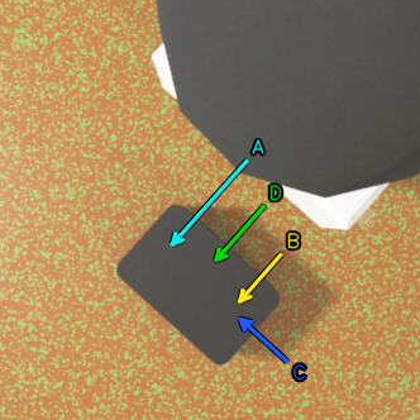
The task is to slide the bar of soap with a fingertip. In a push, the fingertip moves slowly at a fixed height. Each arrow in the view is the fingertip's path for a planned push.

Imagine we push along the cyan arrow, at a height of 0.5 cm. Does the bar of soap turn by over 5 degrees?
Yes.
